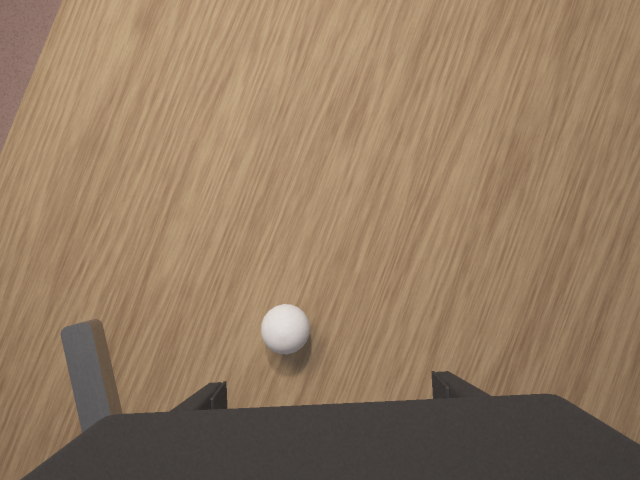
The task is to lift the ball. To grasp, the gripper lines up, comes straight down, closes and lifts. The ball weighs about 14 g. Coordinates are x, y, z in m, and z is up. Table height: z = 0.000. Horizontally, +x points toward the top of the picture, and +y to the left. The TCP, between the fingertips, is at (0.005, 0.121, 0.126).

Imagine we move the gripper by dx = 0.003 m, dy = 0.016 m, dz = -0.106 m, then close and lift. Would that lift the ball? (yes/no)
yes
